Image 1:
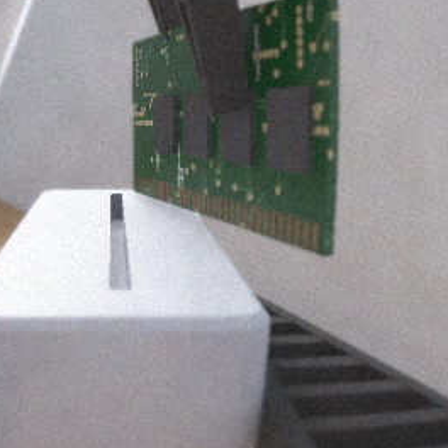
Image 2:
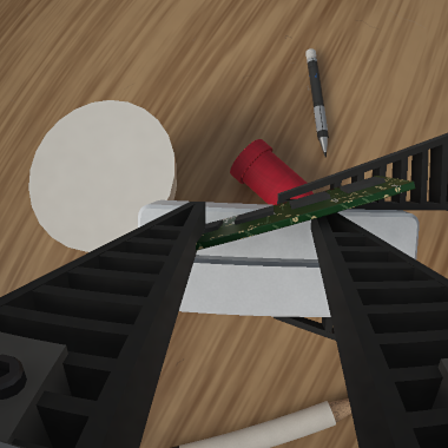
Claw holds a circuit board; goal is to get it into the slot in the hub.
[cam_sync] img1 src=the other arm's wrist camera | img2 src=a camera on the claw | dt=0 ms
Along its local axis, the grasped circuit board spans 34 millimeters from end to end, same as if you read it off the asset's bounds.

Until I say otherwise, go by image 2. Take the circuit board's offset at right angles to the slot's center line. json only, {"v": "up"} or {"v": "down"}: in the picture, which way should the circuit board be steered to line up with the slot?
{"v": "down"}

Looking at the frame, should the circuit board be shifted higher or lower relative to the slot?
Lower

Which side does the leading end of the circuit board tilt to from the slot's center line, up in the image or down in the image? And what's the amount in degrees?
0.5 degrees up

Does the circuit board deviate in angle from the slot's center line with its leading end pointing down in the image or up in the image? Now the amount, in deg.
0.5 degrees up

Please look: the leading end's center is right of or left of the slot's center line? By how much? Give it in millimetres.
3.0 mm left

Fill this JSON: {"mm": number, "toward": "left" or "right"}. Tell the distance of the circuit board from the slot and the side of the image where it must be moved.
{"mm": 3.0, "toward": "right"}

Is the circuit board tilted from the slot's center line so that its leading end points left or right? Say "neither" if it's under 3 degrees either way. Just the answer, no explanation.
neither

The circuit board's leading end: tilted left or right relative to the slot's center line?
Right

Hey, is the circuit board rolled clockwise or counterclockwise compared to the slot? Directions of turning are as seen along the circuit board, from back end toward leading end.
Counterclockwise

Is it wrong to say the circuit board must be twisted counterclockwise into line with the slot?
Yes

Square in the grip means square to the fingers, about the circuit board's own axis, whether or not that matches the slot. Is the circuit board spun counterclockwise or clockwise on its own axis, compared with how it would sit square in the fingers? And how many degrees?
17.9 degrees counterclockwise
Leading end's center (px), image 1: (205, 214)
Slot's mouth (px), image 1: (117, 225)
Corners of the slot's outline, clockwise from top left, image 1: (110, 193), (122, 193), (131, 288), (109, 288)
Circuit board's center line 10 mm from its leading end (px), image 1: (206, 157)
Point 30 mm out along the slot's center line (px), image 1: (118, 44)
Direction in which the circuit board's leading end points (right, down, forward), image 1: [0.01, 0.98, 0.21]
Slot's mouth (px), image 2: (272, 262)
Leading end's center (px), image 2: (262, 211)
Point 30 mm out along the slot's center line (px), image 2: (276, 292)
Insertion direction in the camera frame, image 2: [-0.01, -0.01, 1.00]
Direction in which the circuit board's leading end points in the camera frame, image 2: [0.02, -0.01, 1.00]
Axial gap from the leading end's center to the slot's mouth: 1.2 mm
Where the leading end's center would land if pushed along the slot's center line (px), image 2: (262, 210)
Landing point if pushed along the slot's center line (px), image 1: (205, 221)

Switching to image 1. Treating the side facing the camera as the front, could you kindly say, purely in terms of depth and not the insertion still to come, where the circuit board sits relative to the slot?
Behind it

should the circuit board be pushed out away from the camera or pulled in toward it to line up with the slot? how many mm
pulled in toward the camera, 4.9 mm
